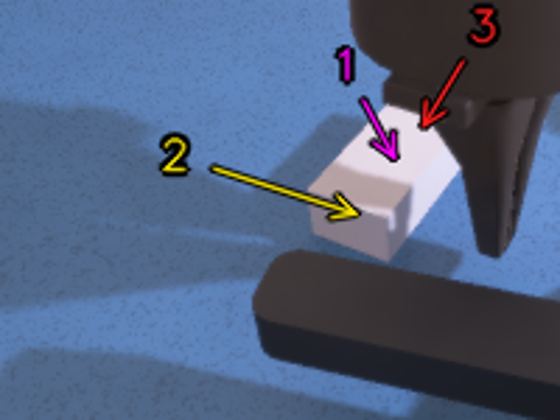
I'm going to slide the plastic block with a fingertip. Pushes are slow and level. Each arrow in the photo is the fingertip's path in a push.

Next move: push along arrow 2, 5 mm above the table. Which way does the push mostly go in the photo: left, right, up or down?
right

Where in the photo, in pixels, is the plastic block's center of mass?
[397, 167]

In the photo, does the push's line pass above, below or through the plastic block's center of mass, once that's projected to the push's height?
Below it

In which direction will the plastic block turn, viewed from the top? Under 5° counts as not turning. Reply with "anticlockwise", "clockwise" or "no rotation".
anticlockwise
